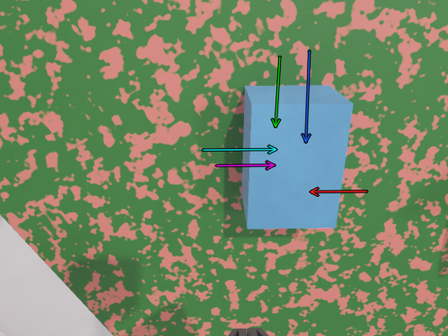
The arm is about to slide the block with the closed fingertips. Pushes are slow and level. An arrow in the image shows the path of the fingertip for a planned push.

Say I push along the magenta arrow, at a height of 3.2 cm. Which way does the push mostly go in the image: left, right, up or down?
right

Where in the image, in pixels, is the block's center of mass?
[289, 155]

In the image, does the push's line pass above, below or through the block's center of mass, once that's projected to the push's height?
Through it

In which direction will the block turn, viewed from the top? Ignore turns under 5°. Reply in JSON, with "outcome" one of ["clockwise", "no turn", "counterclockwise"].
{"outcome": "no turn"}
